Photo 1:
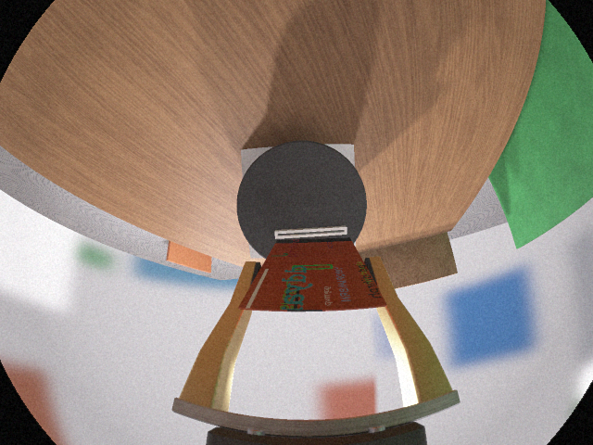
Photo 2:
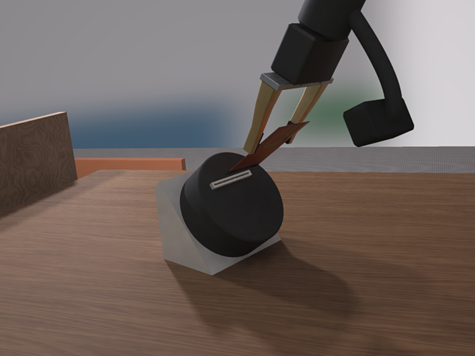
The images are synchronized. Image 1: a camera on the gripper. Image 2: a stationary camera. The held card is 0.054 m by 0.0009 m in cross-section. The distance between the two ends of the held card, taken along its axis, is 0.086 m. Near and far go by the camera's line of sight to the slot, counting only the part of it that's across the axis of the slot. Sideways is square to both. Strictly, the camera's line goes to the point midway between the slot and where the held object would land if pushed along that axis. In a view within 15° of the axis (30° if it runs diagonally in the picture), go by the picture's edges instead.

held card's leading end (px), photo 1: (313, 239)
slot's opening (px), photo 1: (311, 233)
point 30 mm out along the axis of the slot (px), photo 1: (315, 244)
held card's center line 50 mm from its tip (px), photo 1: (312, 268)
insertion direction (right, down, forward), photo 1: [-0.04, -0.20, 0.98]
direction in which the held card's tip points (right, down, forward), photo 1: [0.06, -0.21, 0.98]
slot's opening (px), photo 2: (232, 178)
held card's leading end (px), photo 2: (241, 170)
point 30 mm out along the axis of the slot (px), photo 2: (247, 164)
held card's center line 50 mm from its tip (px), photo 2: (271, 144)
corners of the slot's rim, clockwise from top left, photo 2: (214, 184), (248, 172), (249, 173), (215, 185)
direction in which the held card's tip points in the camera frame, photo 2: [-0.60, 0.51, 0.62]
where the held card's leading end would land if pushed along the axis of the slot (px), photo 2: (232, 178)
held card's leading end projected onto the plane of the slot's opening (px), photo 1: (311, 233)
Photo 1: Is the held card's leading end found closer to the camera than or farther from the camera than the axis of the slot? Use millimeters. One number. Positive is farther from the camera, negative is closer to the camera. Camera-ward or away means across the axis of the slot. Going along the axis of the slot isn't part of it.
0
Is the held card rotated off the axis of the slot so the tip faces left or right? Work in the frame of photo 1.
right
